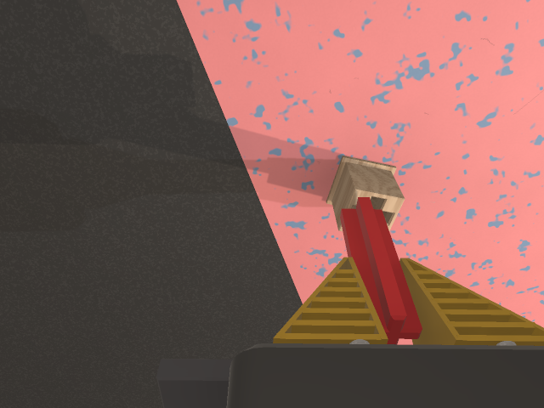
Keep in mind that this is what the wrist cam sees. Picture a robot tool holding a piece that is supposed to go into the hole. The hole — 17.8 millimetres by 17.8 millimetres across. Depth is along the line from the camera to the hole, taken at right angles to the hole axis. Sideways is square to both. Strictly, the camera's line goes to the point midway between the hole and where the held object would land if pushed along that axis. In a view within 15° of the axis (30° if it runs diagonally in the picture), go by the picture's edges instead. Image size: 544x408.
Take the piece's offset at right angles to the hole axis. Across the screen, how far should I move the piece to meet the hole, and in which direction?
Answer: 4 mm to the right
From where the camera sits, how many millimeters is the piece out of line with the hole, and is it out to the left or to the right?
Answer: 4 mm, to the left
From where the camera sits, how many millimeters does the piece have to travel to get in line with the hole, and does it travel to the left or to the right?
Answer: 4 mm, to the right
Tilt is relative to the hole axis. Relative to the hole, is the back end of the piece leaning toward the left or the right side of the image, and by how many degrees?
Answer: Toward the left side, 2 degrees
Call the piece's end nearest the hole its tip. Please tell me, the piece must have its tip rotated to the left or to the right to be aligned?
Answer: To the left.
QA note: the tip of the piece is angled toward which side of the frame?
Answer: Right
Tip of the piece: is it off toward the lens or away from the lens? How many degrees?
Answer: Toward the lens, 3°
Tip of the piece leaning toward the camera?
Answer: Yes
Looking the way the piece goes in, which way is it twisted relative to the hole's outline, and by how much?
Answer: Counterclockwise, 12°
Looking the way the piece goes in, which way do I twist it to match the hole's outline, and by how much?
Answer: Clockwise, 12°
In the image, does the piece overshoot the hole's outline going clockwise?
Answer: No.
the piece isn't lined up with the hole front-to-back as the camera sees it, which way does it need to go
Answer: back, away from the camera
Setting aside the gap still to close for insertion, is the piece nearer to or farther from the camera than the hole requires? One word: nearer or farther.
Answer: nearer
